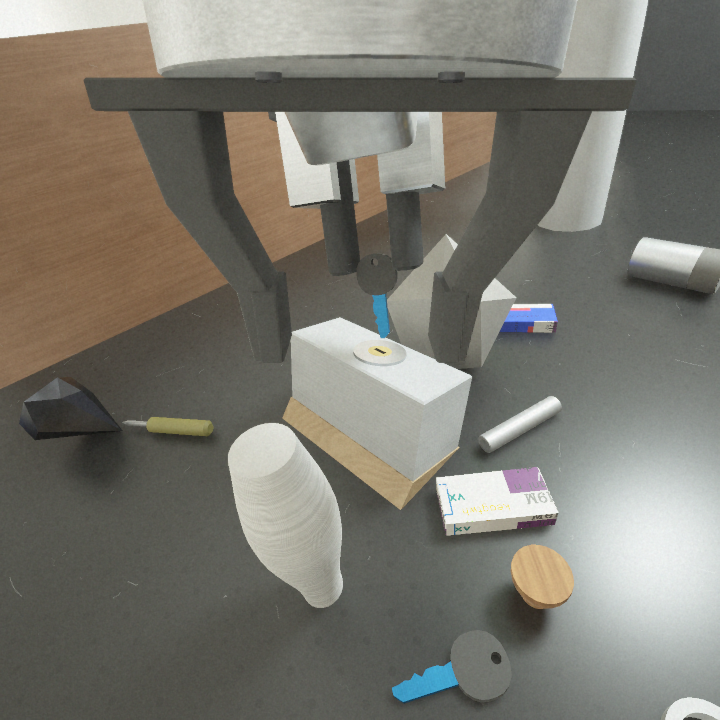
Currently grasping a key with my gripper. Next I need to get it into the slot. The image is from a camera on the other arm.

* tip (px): (383, 338)
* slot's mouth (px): (379, 351)
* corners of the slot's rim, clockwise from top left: (373, 349), (376, 347), (386, 352), (383, 354)
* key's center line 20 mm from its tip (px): (379, 302)
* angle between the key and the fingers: 0 degrees
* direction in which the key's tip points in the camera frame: [0.11, 0.95, 0.30]
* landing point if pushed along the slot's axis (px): (381, 353)
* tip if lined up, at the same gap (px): (381, 335)

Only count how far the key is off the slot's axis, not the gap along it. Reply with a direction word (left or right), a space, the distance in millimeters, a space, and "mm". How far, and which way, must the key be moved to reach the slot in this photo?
left 1 mm

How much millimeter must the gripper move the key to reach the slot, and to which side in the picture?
1 mm to the left

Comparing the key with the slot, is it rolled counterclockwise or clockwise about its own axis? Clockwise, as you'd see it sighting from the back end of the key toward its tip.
counterclockwise

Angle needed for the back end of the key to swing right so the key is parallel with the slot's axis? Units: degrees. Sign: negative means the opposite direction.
10

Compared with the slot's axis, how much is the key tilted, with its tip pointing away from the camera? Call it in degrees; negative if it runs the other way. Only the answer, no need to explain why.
-9

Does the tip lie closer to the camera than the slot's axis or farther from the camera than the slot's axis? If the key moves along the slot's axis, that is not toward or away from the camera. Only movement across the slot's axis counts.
closer

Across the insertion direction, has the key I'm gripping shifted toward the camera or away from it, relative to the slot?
It has shifted toward the camera.
